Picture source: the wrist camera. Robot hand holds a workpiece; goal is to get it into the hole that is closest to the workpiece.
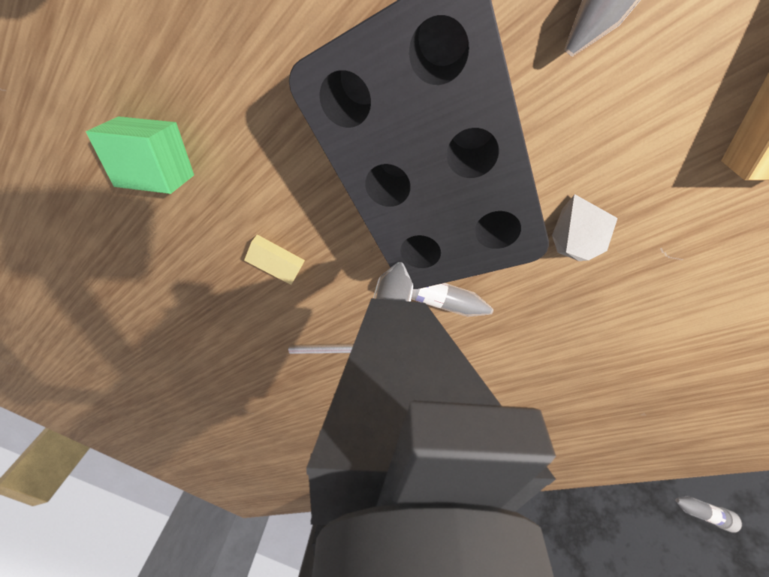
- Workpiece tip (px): [399, 265]
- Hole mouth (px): [420, 252]
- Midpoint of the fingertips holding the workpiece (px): [393, 324]
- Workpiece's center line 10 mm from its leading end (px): [396, 281]
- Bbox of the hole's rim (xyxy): [400, 235, 441, 268]
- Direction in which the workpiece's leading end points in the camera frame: [0.17, -0.66, 0.73]
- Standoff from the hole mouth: 1.0 mm
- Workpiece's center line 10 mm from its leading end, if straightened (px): [396, 281]
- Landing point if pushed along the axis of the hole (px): [400, 263]

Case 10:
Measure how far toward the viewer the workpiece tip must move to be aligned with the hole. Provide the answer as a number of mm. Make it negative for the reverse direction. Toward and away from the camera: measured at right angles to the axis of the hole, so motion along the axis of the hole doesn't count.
7.7
